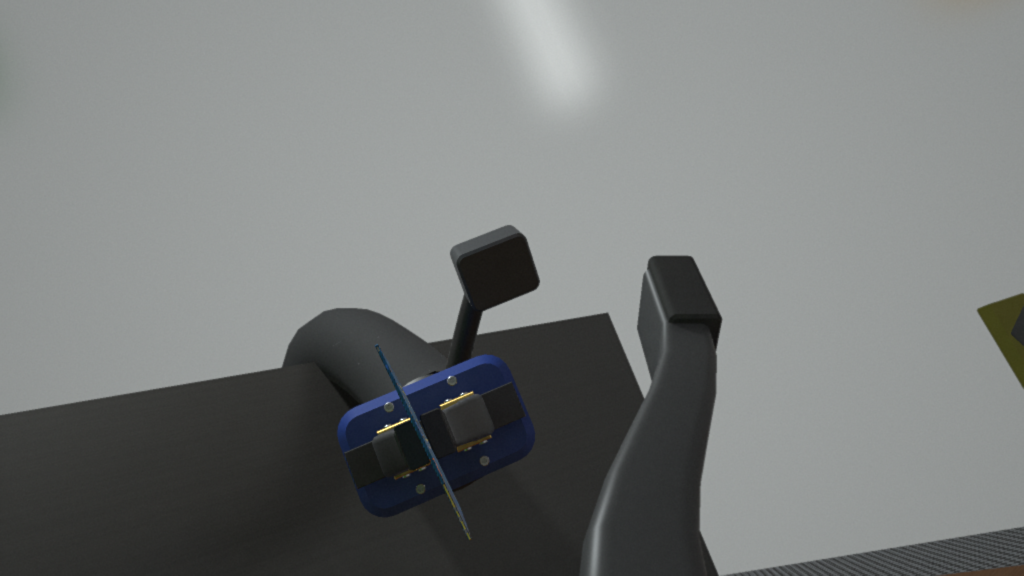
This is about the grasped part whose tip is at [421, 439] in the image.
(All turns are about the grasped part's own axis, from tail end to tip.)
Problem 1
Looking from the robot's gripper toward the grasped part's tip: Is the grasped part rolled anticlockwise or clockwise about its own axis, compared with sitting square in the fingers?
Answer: Clockwise
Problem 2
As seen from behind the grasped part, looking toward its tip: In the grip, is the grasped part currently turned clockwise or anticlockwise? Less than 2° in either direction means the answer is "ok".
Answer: Clockwise
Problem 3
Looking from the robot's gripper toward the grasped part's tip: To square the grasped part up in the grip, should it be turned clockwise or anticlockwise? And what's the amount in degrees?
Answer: Anticlockwise, 4°
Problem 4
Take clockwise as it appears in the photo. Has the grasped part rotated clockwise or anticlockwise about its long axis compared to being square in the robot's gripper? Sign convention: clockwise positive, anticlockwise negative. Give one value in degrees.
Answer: -4
